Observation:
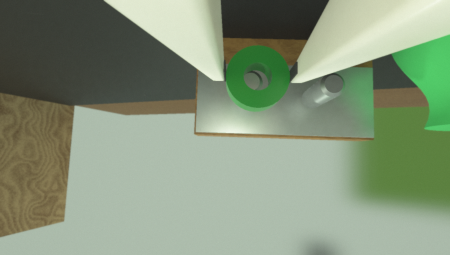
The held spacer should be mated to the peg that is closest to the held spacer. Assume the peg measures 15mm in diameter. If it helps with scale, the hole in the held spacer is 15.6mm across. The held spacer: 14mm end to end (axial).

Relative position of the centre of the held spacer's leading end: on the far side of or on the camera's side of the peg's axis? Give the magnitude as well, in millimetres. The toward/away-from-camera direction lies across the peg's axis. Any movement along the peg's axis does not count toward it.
camera's side, 0.1 mm
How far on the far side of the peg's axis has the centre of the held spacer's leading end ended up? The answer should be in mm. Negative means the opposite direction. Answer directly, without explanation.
-0.1
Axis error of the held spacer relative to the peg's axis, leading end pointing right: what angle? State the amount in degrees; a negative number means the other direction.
-1
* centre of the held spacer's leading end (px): (255, 82)
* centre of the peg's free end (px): (250, 81)
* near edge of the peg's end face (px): (247, 90)
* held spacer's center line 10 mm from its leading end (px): (257, 78)
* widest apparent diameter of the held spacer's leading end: 58 px
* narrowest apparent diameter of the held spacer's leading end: 57 px
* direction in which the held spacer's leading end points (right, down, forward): [0.00, 0.09, 1.00]
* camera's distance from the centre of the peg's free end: 15.7 cm
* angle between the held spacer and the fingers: 1°
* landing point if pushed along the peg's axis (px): (255, 83)
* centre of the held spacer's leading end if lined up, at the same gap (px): (250, 81)
